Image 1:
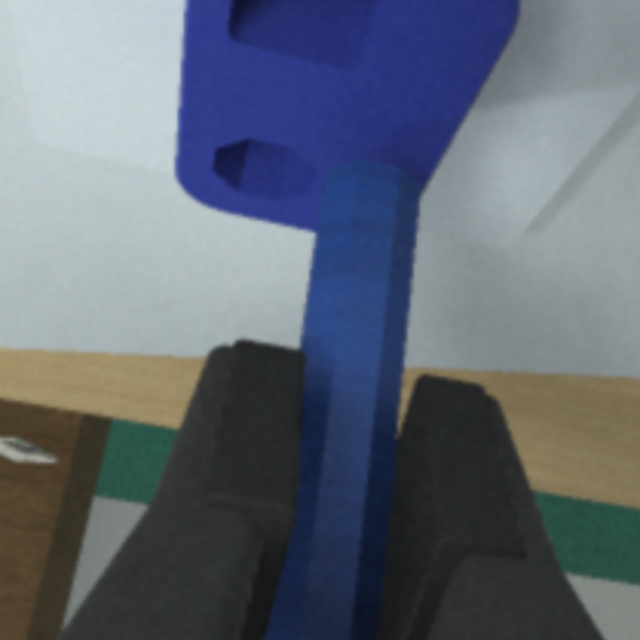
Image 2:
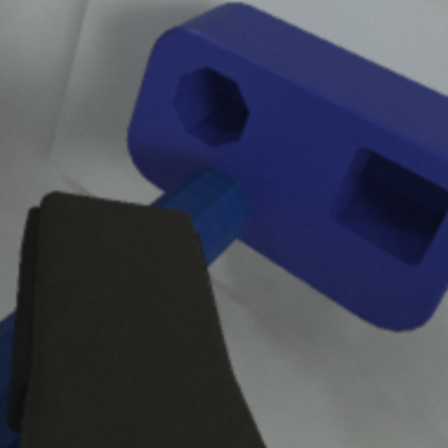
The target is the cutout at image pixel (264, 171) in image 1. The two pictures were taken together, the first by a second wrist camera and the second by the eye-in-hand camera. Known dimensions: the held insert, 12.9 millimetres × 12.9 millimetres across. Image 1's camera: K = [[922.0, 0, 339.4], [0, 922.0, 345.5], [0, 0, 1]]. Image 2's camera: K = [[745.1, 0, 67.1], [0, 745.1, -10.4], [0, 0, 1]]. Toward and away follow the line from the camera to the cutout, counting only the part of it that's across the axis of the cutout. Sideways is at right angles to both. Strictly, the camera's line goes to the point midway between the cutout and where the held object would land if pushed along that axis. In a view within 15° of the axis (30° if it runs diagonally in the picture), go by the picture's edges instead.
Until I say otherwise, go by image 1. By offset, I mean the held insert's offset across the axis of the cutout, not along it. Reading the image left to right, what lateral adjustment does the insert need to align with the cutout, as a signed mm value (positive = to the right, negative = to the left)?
-15.0 mm
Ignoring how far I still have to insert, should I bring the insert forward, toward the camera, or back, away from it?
I should bring it back.
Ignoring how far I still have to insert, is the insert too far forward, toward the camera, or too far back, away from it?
It's too far forward.
